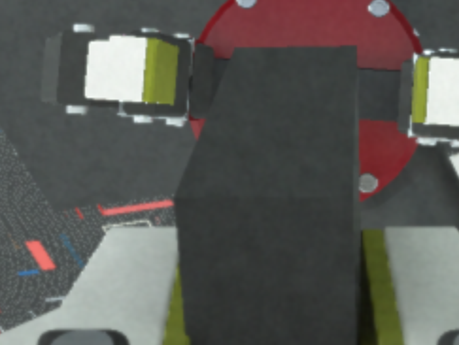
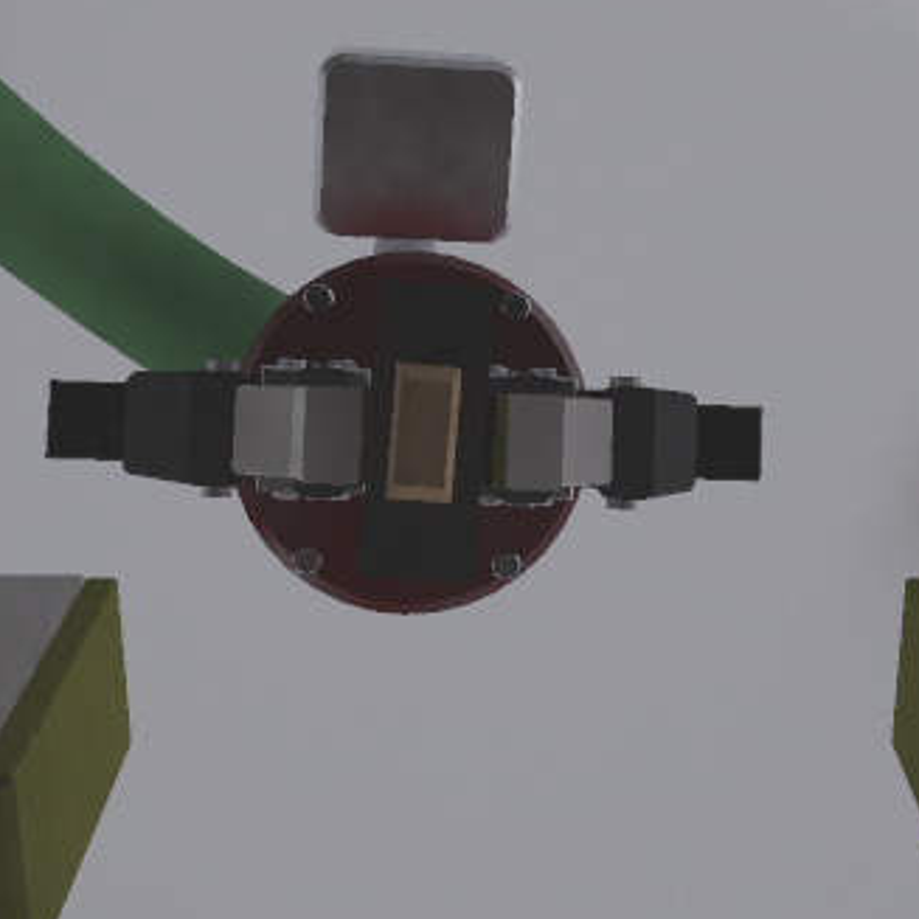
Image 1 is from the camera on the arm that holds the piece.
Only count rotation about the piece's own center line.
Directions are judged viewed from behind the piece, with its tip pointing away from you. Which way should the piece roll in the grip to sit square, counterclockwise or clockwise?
clockwise
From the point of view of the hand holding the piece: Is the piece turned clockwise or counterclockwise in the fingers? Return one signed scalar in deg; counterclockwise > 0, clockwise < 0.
2
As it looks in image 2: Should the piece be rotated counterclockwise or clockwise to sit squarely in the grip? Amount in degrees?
counterclockwise, 2 degrees
